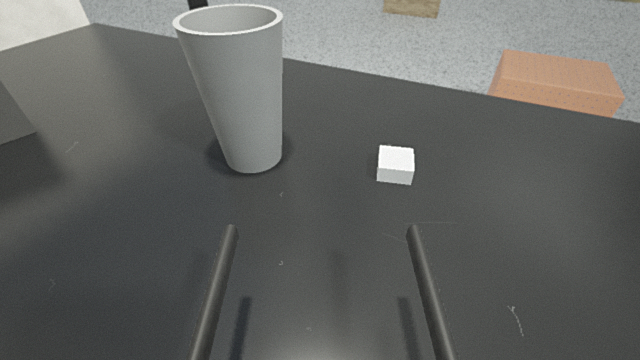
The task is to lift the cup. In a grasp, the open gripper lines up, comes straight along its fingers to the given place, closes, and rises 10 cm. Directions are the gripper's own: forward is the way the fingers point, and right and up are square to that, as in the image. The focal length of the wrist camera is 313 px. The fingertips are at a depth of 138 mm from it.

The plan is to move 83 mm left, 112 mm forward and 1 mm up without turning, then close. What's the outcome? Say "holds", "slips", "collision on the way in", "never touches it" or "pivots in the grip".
collision on the way in

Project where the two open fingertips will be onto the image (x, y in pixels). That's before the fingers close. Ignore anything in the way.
[152, 104] and [256, 104]

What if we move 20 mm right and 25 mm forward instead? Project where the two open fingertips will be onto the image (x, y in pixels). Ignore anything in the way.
[287, 192] and [435, 192]

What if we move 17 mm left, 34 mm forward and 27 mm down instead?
[228, 213] and [356, 213]
